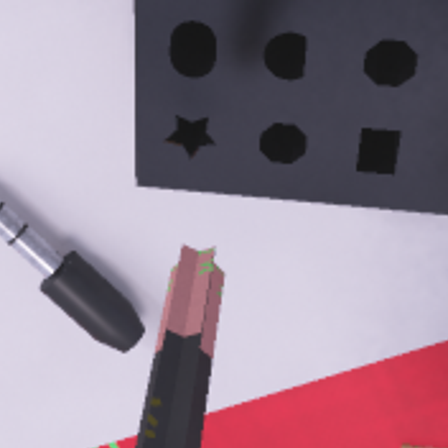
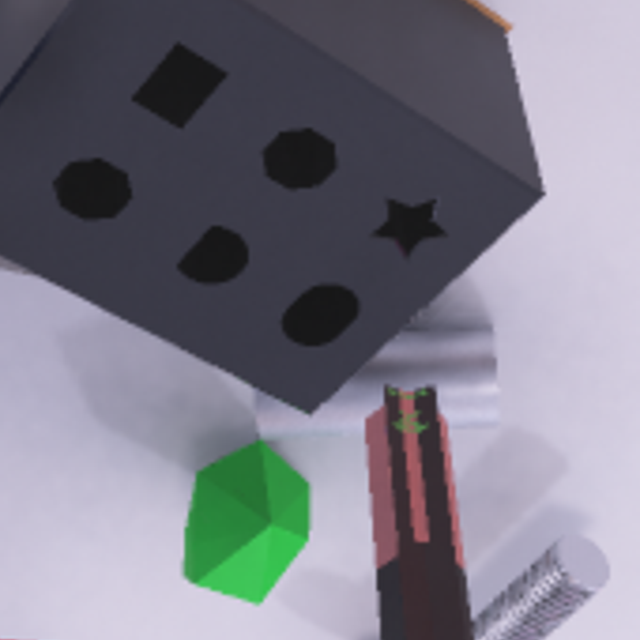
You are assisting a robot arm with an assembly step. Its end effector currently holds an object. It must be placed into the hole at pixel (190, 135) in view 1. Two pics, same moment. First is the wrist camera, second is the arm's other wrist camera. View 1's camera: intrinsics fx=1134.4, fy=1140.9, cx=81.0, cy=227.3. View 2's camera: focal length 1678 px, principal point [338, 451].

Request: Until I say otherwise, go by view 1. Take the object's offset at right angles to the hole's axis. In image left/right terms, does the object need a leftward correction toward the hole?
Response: Yes
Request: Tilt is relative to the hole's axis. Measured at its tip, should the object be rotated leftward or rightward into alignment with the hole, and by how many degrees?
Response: Rightward, 2°
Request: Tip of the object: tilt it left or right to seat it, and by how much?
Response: Right by 2°
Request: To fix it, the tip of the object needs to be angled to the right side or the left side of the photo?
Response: It needs to be angled to the right side.
